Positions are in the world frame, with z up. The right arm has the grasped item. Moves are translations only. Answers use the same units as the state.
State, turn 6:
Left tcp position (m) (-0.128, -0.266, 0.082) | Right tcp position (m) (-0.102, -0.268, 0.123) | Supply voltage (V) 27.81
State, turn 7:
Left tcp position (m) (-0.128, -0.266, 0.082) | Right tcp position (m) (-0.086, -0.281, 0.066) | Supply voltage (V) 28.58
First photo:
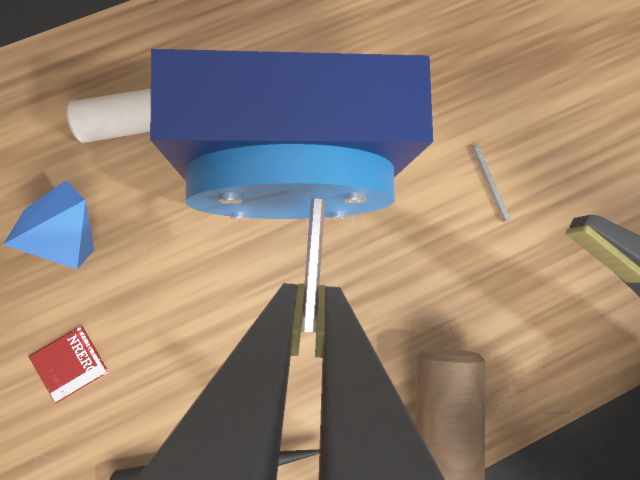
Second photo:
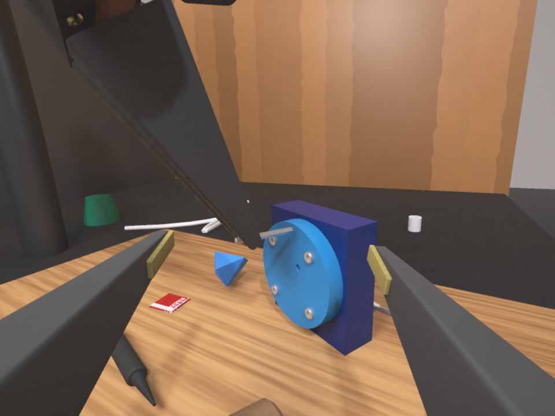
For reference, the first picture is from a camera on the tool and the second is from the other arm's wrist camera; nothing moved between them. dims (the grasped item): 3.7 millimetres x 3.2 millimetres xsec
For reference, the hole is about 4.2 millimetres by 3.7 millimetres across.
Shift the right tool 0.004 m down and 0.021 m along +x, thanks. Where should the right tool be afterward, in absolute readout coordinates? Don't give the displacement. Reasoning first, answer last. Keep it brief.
Now at (-0.086, -0.281, 0.066)
Move by (0.021, 0.000, -0.004)
x: -0.086 + 0.021 = -0.065
y: -0.281 + 0.000 = -0.281
z: 0.066 - 0.004 = 0.062
Answer: (-0.065, -0.281, 0.062)

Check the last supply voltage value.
28.58 V
